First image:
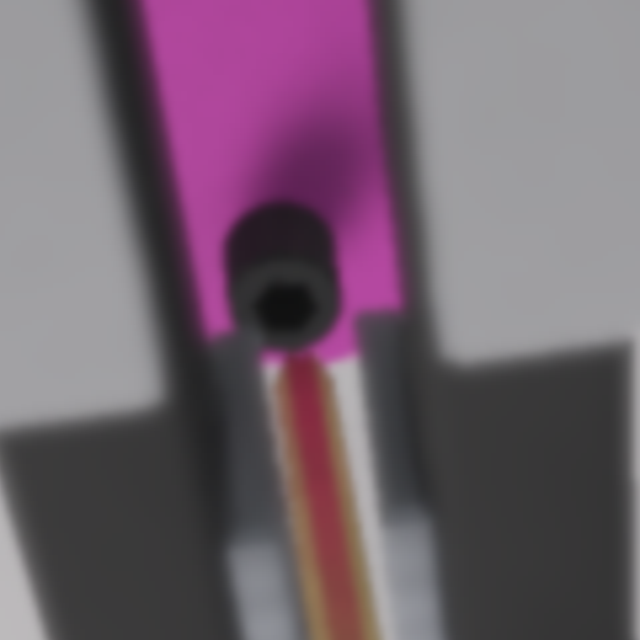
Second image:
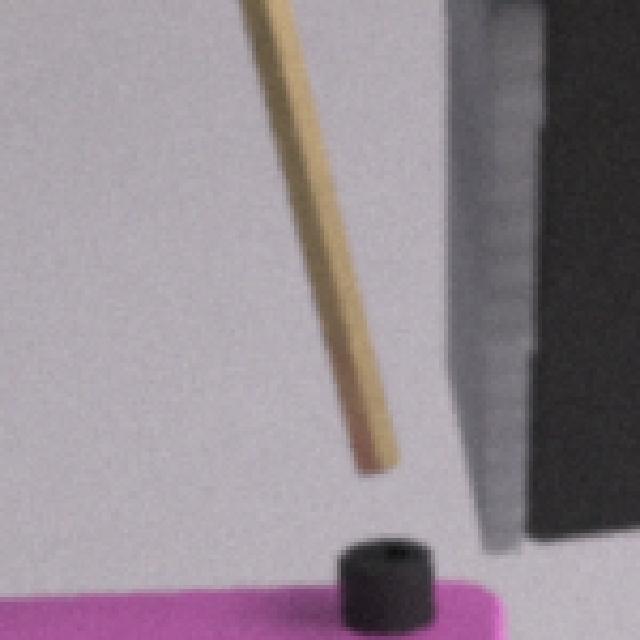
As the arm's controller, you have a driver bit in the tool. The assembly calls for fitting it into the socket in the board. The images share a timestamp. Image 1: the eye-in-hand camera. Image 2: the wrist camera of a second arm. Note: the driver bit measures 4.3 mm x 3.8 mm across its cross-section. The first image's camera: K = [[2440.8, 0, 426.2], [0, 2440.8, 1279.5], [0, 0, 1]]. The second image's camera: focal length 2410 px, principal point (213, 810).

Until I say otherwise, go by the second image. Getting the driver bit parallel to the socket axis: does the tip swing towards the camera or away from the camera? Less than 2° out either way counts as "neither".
neither
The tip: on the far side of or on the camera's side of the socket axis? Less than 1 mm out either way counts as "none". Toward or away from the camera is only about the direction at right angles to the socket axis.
none
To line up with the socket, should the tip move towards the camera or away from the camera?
towards
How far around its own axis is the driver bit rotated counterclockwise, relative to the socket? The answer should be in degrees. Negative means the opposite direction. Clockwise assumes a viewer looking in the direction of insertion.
12
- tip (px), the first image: (302, 377)
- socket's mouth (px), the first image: (285, 307)
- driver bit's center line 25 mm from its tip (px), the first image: (336, 580)
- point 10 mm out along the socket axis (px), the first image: (296, 400)
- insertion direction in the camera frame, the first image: [-0.10, -0.85, 0.52]
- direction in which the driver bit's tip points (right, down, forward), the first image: [-0.12, -0.75, 0.65]
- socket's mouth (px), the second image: (384, 553)
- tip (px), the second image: (378, 467)
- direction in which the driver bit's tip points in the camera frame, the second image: [0.26, 0.87, 0.42]
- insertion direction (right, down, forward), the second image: [0.10, 0.89, 0.45]
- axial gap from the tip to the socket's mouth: 7.6 mm
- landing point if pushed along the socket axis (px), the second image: (384, 550)
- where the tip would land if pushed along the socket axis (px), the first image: (294, 307)
